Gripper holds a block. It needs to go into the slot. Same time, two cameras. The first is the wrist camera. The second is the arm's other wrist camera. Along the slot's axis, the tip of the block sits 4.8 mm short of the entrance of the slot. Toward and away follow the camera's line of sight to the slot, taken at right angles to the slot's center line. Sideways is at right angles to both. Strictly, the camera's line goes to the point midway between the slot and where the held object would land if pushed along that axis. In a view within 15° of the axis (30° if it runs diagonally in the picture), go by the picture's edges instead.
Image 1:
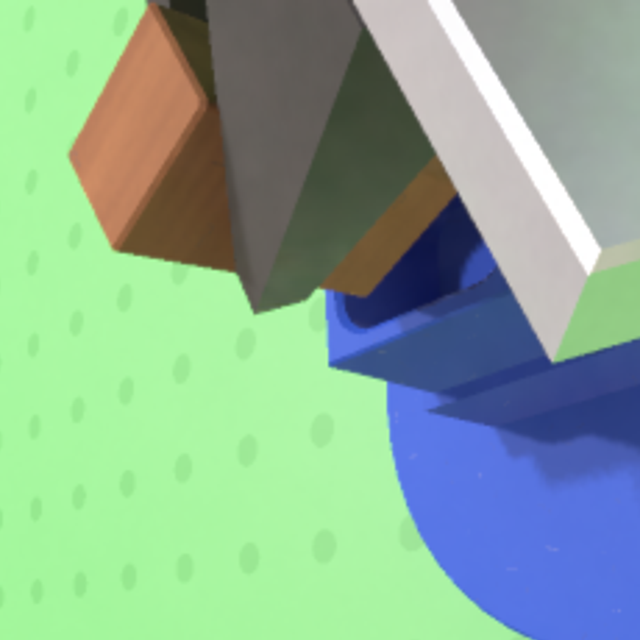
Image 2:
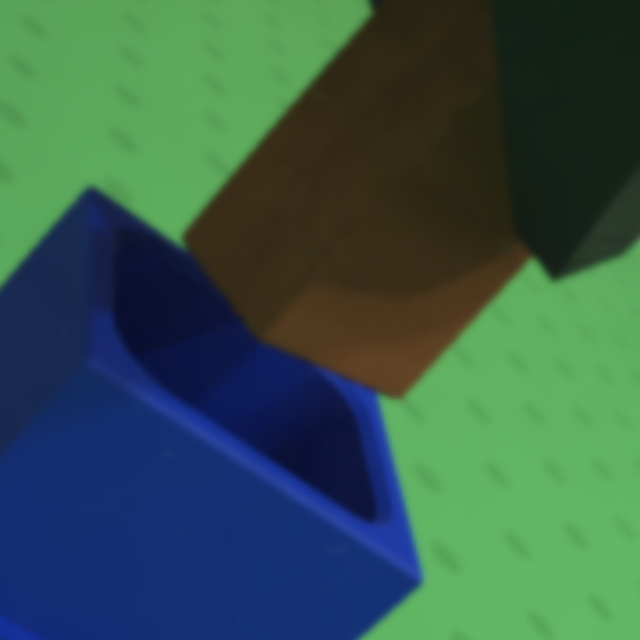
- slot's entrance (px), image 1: [412, 217]
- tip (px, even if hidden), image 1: [389, 202]
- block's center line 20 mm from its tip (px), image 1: [257, 166]
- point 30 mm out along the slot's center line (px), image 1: [204, 134]
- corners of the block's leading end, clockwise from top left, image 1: [412, 104], [462, 184], [367, 294], [324, 218]
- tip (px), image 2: [290, 322]
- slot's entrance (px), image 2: [253, 372]
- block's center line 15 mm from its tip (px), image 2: [429, 164]
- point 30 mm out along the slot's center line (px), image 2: [555, 84]
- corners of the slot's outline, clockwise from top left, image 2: [120, 217], [357, 385], [393, 536], [122, 357]
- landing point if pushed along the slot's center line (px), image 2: [245, 366]
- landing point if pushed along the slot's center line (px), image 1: [418, 214]

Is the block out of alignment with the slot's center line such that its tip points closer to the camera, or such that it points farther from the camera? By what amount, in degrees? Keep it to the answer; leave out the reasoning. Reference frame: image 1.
5.2° farther

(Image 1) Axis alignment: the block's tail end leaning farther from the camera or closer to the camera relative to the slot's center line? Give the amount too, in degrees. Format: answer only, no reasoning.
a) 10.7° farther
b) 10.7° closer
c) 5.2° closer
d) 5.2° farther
c

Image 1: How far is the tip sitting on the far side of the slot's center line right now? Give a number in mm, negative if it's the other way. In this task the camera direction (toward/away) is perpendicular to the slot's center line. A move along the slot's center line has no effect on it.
-0.6

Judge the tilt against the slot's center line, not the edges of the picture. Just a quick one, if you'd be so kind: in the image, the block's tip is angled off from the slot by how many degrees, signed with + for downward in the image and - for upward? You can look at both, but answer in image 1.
-4.1°

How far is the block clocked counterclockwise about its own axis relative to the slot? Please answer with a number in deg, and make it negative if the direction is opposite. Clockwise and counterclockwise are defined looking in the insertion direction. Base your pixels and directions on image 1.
+24.9
